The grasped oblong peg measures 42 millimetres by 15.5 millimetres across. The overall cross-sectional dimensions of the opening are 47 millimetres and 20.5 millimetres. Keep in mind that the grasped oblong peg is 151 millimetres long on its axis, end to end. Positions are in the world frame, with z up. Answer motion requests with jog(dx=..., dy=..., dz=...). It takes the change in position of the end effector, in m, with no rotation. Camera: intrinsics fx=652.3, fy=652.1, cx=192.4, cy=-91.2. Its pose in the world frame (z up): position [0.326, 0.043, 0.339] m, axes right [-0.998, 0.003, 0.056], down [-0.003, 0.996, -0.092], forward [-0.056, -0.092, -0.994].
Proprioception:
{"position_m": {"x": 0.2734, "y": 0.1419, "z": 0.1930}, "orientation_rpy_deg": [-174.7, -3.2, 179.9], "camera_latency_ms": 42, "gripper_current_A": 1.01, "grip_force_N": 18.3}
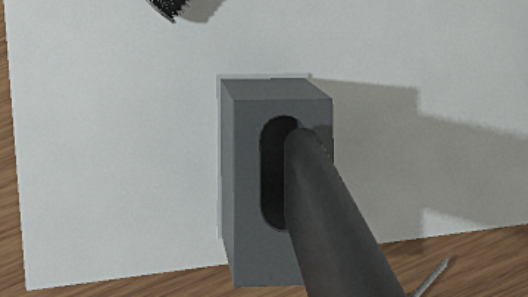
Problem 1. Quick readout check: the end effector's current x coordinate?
0.2734 m
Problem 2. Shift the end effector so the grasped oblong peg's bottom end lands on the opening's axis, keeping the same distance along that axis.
jog(dx=0.0053, dy=0.0001, dz=0.0000)
